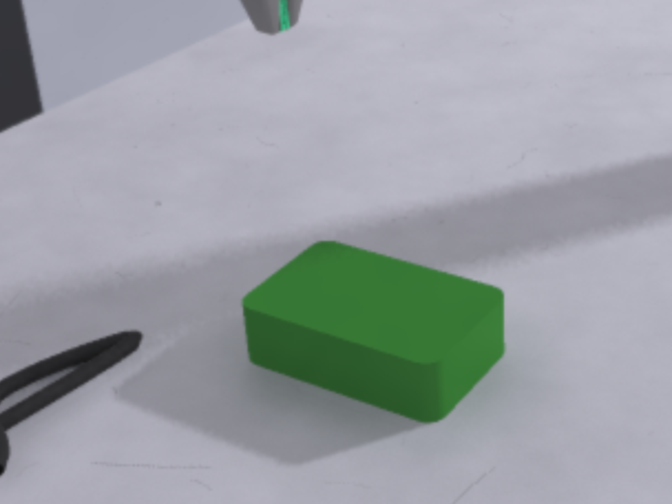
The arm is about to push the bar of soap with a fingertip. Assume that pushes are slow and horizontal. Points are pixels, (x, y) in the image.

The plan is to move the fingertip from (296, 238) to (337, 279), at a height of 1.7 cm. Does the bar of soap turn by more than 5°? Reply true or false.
false
